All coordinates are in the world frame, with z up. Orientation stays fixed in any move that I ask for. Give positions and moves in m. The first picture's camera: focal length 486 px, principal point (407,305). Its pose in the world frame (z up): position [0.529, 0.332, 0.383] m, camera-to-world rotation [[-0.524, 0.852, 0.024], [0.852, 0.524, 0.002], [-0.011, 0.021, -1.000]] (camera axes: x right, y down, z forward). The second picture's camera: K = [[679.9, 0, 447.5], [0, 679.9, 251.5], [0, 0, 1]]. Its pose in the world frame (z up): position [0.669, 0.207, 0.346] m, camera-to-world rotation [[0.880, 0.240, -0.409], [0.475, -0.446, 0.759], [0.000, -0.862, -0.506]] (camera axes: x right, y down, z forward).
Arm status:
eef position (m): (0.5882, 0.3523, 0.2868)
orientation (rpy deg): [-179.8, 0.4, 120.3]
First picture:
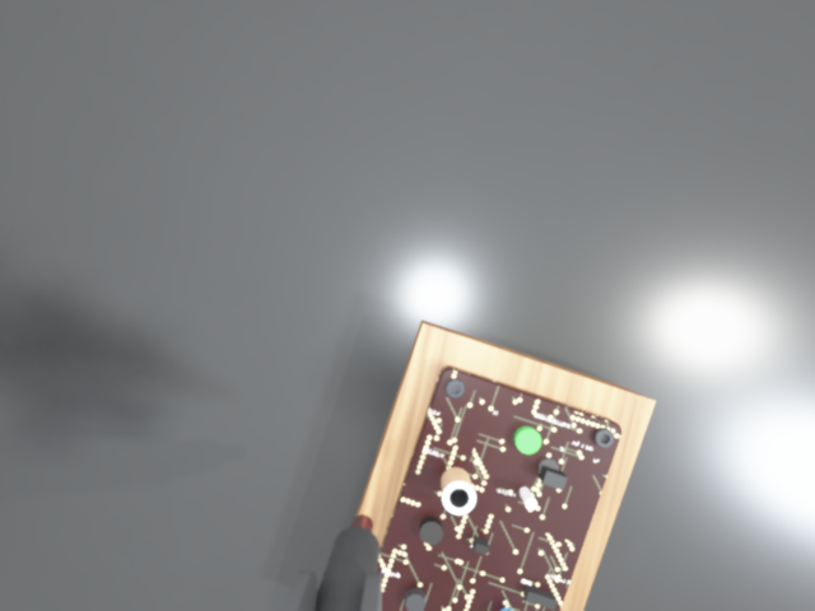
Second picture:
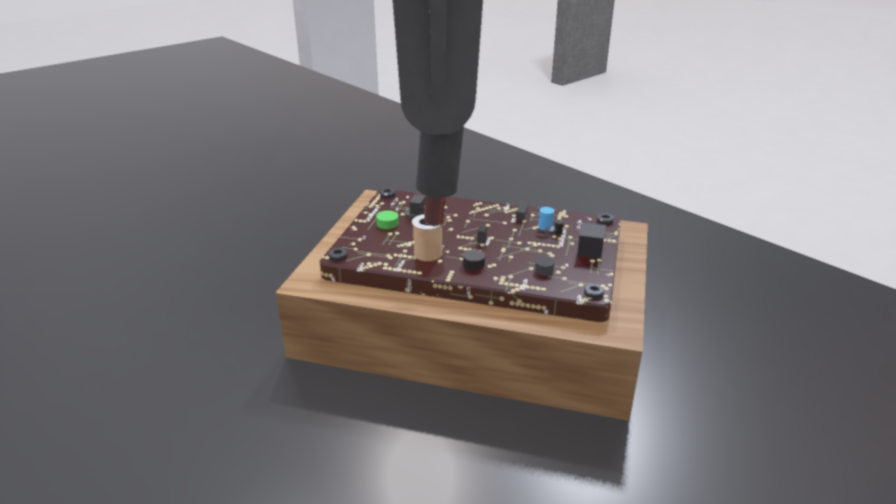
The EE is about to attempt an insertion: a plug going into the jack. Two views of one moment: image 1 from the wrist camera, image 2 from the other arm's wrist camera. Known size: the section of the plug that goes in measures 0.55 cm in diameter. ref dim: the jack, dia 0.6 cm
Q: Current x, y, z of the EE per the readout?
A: (0.5882, 0.3523, 0.2868)
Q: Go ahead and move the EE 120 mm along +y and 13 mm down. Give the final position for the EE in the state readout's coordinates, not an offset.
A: (0.5882, 0.4723, 0.2738)
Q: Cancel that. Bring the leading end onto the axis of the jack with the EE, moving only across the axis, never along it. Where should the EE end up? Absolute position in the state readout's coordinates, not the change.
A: (0.5736, 0.3742, 0.2868)
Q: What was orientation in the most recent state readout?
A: [-179.8, 0.4, 120.3]
